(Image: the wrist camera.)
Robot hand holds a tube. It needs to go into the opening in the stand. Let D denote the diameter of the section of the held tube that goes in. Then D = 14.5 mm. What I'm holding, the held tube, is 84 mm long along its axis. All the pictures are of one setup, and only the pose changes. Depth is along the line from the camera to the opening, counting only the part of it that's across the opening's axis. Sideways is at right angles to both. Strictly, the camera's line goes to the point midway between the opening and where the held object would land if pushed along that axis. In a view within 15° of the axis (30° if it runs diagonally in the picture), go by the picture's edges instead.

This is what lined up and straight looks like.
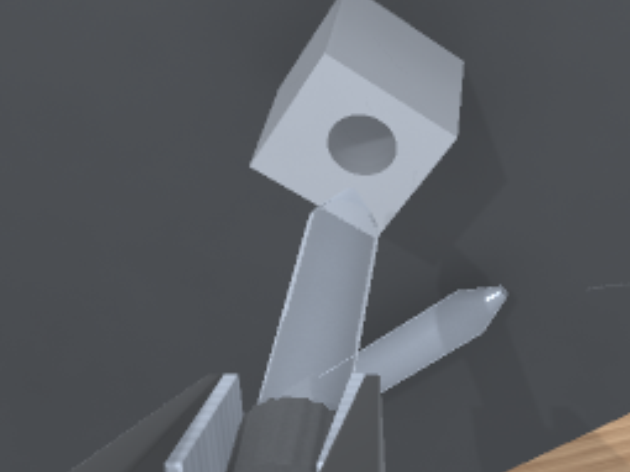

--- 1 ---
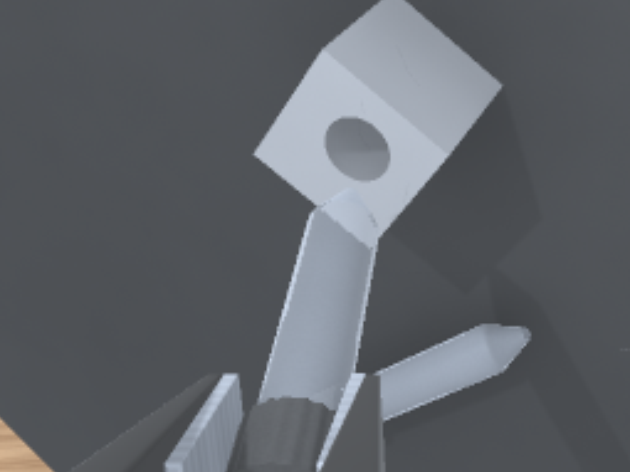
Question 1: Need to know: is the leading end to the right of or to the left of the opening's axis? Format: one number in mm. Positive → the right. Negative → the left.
5.5

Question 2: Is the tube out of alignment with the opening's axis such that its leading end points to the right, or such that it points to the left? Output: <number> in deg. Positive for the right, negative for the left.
-15
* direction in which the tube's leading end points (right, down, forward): [0.00, -0.64, 0.76]

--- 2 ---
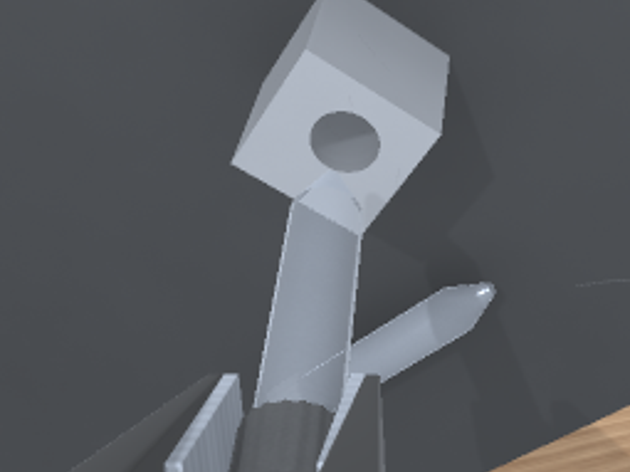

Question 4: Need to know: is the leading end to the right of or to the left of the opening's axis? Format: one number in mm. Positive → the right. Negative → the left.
-0.8

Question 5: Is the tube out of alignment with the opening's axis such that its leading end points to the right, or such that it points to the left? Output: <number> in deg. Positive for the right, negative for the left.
-3

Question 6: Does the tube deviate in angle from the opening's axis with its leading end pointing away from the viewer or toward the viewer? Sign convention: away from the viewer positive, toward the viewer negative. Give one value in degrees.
-2
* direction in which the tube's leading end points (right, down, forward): [-0.04, -0.69, 0.72]

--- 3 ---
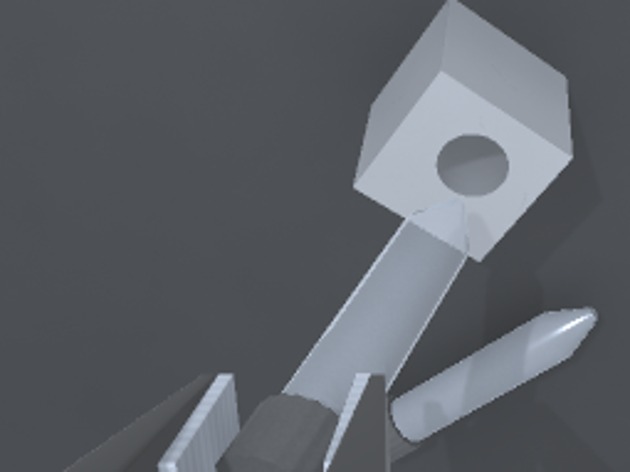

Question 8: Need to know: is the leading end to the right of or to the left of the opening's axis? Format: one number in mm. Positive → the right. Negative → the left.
-2.7

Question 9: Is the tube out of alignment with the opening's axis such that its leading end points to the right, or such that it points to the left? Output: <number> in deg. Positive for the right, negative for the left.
17
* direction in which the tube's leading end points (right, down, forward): [0.30, -0.61, 0.74]

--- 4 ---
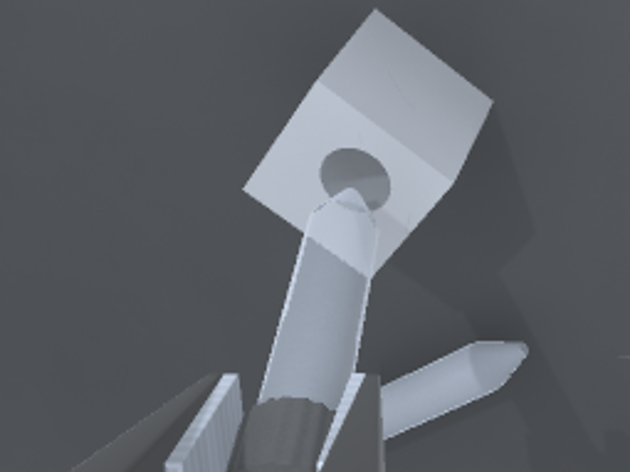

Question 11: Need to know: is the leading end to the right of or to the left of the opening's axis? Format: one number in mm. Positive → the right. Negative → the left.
0.8

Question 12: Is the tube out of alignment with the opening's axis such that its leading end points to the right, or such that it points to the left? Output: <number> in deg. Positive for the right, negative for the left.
-11
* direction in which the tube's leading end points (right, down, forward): [0.00, -0.64, 0.76]

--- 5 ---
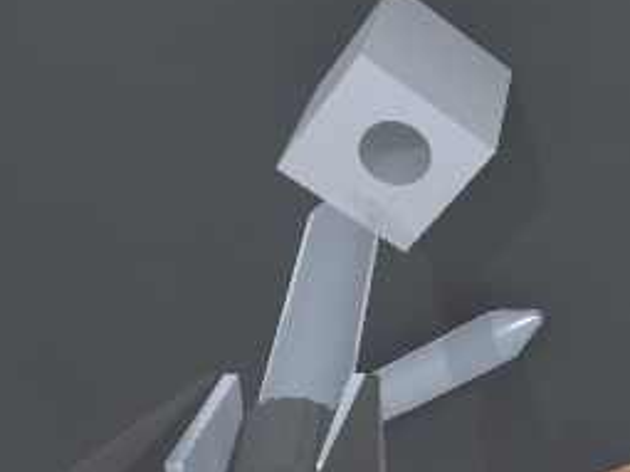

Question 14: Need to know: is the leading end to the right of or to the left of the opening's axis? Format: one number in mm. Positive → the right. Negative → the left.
-5.6

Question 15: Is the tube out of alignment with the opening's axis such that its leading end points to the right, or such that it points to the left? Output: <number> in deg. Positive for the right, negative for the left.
-5
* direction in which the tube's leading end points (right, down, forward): [0.00, -0.64, 0.76]

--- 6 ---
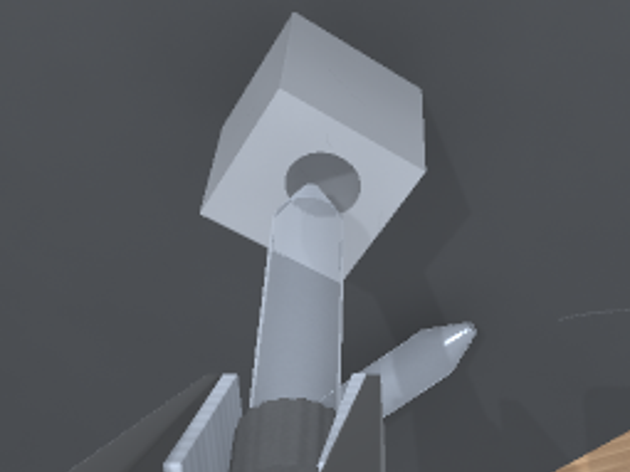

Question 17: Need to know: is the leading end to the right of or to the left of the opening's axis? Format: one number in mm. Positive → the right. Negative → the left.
-2.3

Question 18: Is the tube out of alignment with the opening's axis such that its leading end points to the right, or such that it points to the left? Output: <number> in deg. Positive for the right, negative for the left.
-1

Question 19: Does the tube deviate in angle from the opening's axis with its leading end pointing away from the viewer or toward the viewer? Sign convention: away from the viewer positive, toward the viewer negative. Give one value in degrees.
-2
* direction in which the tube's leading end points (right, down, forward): [-0.11, -0.66, 0.75]
